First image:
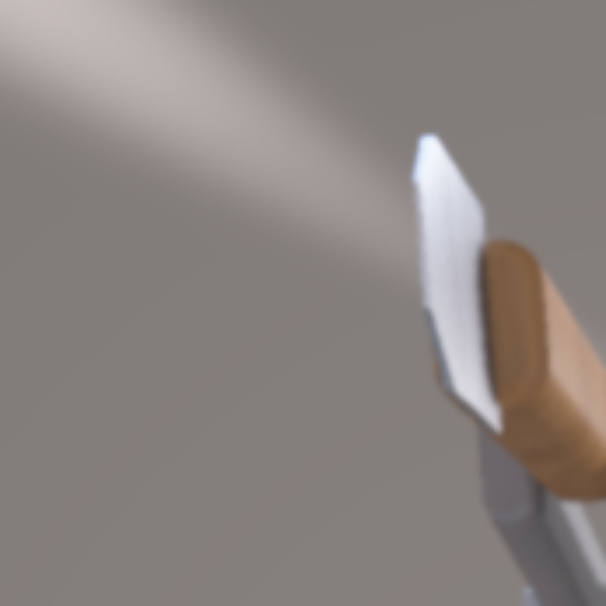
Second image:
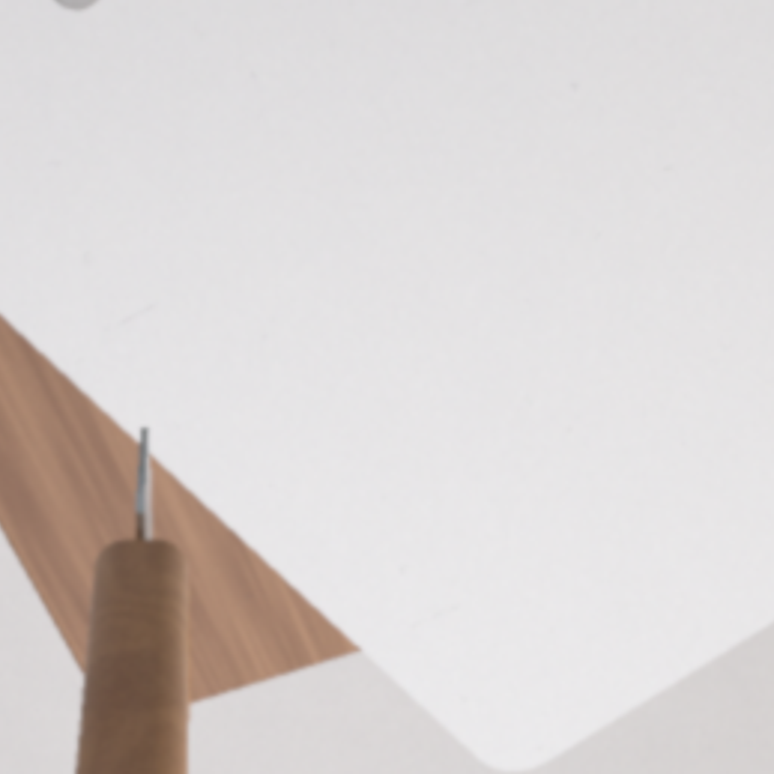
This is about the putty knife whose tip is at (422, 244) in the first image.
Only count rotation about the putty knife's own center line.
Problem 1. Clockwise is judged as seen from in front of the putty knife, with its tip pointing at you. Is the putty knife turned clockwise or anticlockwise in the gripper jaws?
Clockwise

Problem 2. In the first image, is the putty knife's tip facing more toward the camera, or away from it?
Toward

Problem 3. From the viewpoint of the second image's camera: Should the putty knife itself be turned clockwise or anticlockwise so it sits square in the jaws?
Clockwise

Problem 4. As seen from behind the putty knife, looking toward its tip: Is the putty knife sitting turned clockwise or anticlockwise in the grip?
Anticlockwise
